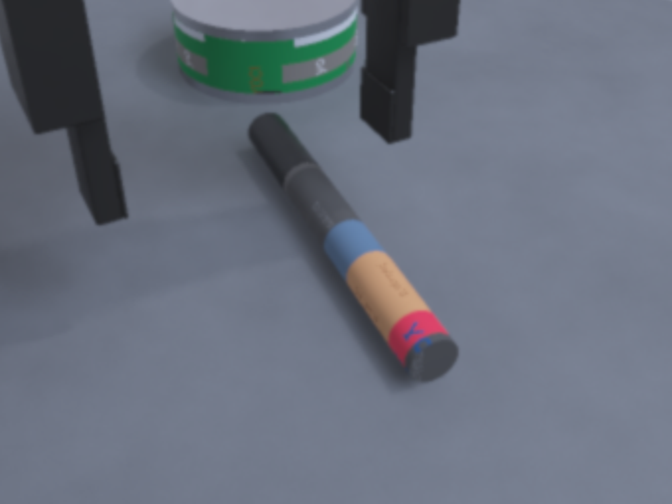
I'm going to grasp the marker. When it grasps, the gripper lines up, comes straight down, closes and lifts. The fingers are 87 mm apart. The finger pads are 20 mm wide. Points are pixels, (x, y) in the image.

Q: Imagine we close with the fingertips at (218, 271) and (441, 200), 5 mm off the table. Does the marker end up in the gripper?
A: Yes
